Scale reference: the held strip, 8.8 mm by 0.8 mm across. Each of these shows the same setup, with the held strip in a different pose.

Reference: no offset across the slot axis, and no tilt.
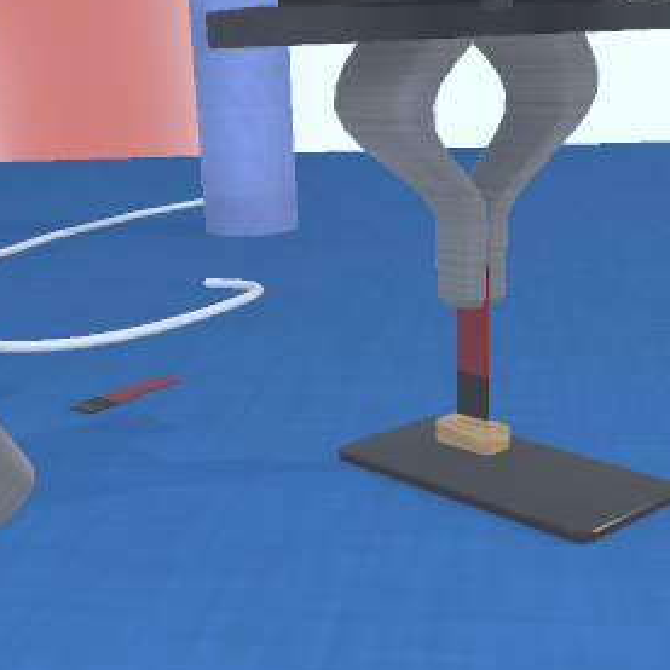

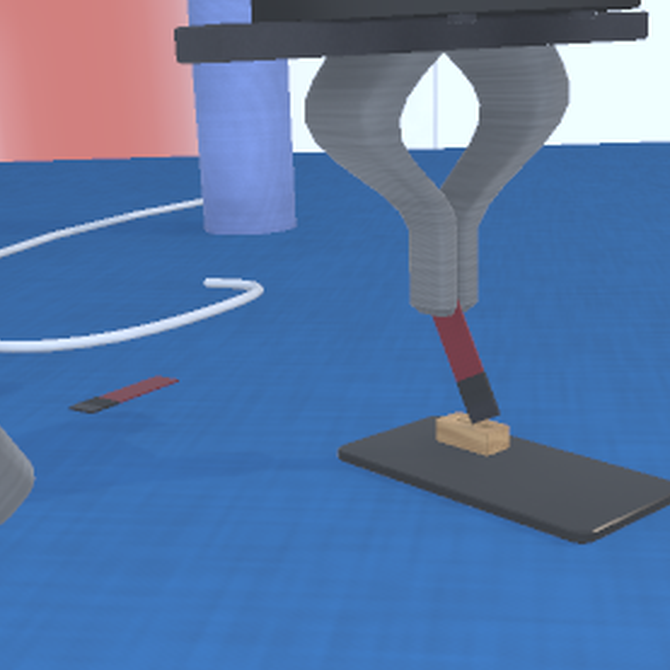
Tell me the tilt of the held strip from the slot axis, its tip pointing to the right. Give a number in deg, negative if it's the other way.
+21

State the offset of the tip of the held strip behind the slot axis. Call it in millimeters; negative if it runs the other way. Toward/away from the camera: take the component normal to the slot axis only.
-4.3

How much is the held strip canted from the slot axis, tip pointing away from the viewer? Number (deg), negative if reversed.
-17

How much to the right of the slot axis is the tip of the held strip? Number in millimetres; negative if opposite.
+3.0

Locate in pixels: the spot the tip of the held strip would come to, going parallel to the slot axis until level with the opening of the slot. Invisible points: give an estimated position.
(486, 428)

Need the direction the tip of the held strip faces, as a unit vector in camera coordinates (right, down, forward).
[0.35, 0.94, 0.04]

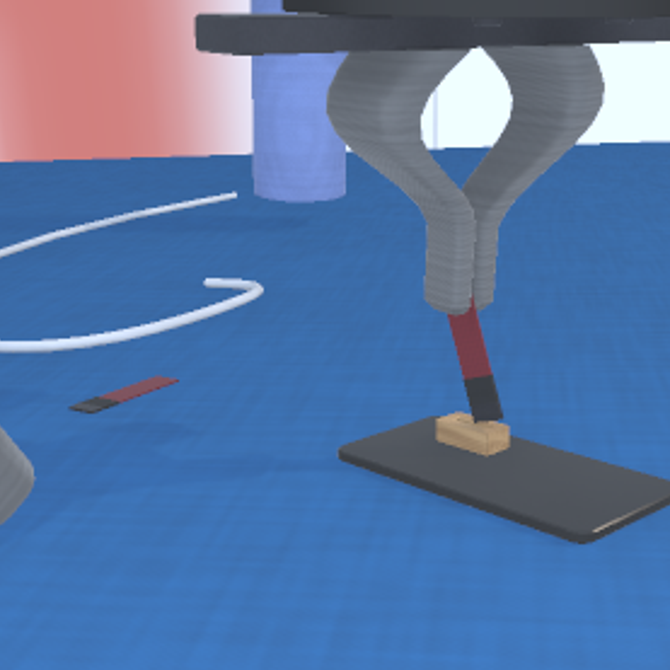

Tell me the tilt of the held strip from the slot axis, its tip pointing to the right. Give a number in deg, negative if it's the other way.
+14

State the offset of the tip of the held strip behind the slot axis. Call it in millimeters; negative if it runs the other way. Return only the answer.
-3.5

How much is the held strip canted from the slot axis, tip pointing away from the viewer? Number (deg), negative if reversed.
-11

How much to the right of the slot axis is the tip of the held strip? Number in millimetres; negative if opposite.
+3.6

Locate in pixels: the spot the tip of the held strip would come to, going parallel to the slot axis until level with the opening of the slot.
(488, 427)

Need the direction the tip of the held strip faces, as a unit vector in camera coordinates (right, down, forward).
[0.26, 0.95, 0.14]

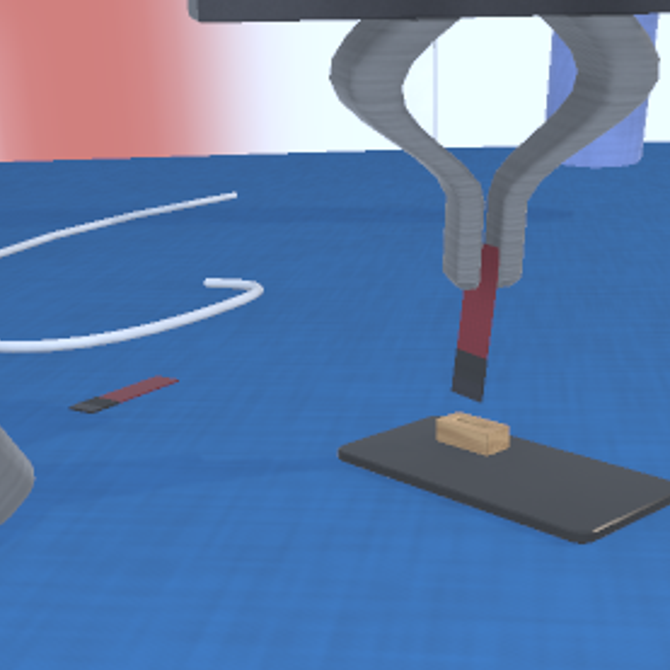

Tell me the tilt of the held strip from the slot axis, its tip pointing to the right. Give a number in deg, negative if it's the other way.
-7

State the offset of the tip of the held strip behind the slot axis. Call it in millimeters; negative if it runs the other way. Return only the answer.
+1.1

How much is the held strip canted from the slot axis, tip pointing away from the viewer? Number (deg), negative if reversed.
+1

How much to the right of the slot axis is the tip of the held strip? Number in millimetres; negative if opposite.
-1.3

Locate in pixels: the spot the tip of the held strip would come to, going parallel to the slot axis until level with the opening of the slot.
(466, 421)

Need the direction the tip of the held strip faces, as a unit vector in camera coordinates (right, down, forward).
[-0.07, 0.91, 0.40]

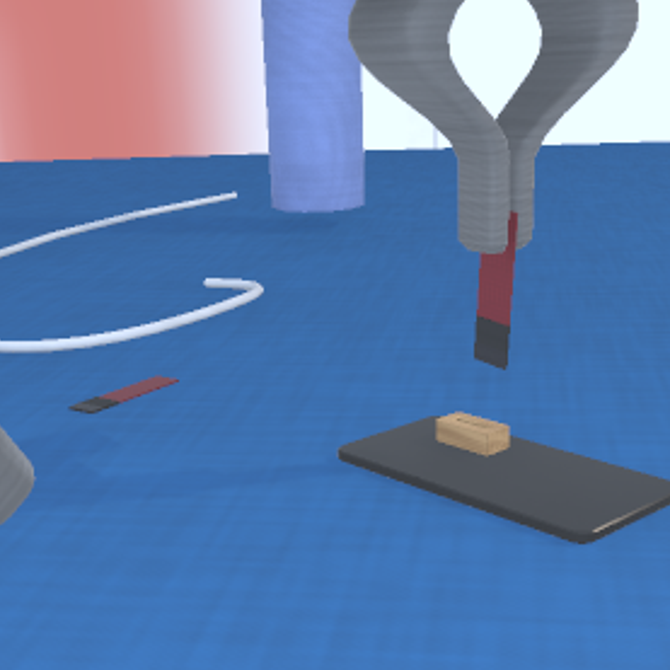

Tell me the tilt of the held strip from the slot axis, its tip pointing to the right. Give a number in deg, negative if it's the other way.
-3

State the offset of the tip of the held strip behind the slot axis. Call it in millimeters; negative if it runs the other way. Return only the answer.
-1.3

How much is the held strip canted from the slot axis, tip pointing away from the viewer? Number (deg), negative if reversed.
+8

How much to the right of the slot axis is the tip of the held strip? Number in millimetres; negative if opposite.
+3.8

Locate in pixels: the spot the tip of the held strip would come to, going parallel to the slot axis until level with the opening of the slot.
(489, 424)

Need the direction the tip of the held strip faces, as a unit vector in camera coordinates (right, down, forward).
[0.01, 0.87, 0.49]

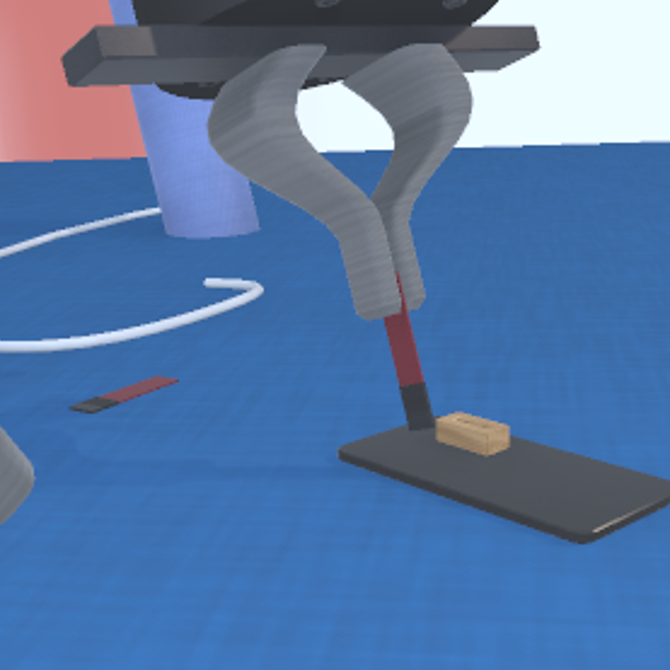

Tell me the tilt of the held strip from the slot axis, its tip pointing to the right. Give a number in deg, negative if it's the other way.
+13

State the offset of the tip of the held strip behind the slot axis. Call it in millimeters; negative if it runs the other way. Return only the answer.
-9.2

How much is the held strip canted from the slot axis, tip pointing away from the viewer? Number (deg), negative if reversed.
-14

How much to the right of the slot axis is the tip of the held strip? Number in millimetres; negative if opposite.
-10.9

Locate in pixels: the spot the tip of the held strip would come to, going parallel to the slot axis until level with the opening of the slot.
(422, 436)

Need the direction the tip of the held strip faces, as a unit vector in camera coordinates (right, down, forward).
[0.24, 0.97, 0.10]

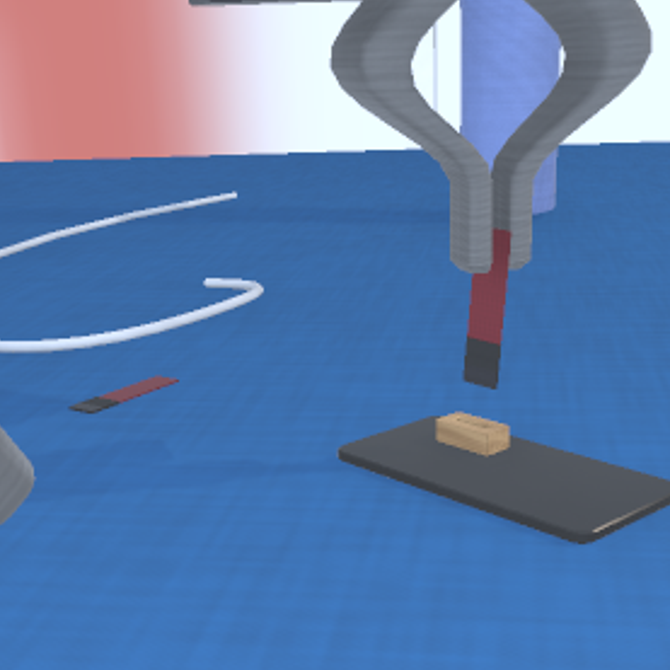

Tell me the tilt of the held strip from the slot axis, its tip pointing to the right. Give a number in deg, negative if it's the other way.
-5

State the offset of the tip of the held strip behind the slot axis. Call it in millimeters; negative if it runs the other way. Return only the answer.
-0.7

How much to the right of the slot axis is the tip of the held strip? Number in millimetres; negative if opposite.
+1.6

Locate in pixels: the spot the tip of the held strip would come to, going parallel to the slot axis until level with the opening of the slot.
(479, 423)

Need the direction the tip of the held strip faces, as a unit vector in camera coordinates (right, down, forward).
[-0.04, 0.93, 0.37]

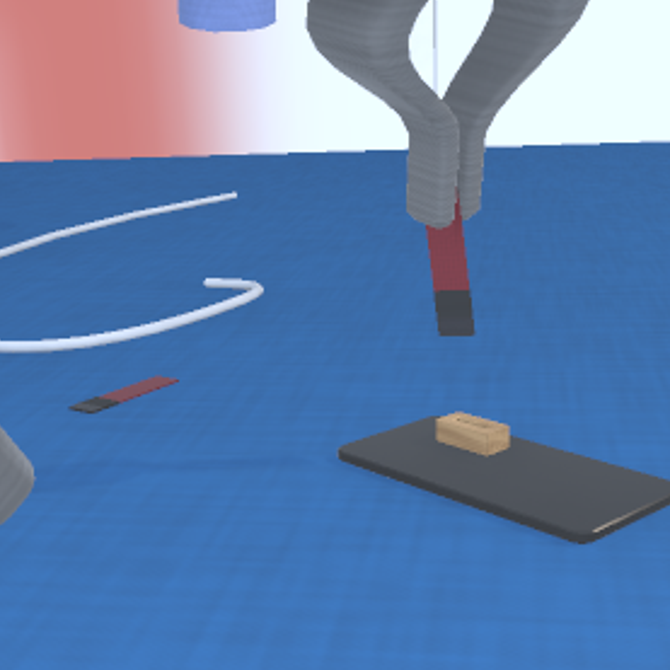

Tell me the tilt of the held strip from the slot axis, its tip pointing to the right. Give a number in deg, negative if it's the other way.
+7

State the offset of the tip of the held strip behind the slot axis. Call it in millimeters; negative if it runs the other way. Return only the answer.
+3.2

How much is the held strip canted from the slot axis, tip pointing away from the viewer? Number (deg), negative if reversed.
-2

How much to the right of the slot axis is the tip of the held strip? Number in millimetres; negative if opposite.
-3.5

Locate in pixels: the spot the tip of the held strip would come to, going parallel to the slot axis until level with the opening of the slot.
(456, 418)

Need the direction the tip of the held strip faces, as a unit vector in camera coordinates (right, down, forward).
[0.15, 0.93, 0.32]
